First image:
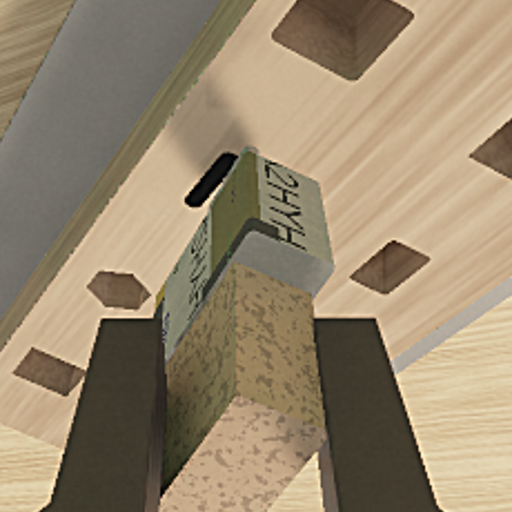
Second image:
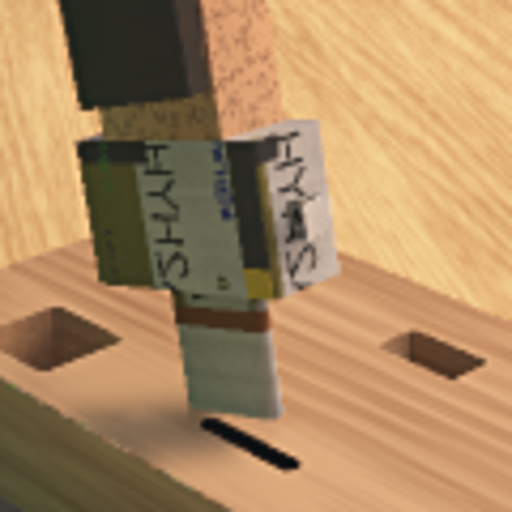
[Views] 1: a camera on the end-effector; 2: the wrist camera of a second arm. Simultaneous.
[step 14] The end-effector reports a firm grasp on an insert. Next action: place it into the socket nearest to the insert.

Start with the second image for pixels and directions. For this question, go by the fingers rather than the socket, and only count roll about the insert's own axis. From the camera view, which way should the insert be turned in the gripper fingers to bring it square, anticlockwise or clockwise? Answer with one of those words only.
anticlockwise
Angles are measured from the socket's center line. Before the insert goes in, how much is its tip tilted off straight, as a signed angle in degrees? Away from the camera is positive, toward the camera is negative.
-10°
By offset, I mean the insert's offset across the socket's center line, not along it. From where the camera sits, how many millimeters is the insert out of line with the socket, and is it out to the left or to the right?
2.2 mm, to the left
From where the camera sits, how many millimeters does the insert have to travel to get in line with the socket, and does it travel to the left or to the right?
2.2 mm, to the right
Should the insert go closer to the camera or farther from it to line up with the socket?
Closer
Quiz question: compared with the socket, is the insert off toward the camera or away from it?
Away from it
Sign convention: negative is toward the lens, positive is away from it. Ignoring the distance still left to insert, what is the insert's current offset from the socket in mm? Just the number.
5.5
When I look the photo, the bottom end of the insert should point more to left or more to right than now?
left
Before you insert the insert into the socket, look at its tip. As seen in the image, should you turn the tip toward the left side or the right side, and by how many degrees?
The left side, 11 degrees
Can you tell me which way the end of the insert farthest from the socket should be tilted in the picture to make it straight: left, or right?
Right
